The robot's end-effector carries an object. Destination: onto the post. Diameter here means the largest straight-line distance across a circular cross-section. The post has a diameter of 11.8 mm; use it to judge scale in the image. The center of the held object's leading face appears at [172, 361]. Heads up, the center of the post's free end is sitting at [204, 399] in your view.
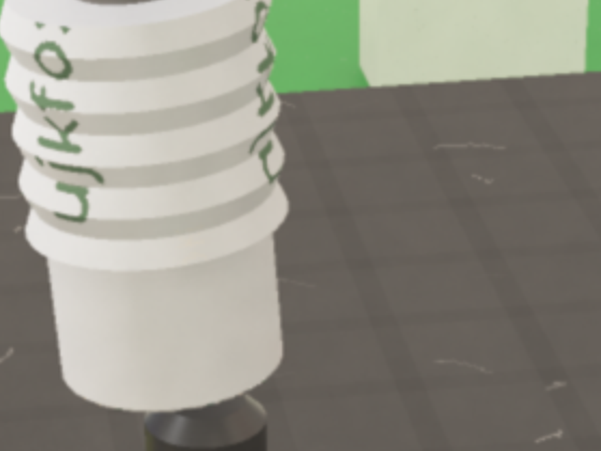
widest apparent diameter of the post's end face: 81 px
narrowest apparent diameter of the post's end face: 38 px
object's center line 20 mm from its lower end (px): [151, 166]
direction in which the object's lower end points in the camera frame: [0.10, 0.89, 0.44]
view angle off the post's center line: 62°
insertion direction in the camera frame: [0.04, 0.89, 0.46]
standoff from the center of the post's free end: 4.2 mm
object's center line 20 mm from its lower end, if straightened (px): [165, 167]
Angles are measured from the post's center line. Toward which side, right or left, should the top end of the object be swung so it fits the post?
right
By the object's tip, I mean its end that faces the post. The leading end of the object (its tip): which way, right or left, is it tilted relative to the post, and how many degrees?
Right, 4°
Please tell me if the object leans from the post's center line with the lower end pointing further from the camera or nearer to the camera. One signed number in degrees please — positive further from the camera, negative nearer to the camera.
-1
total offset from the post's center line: 3.0 mm
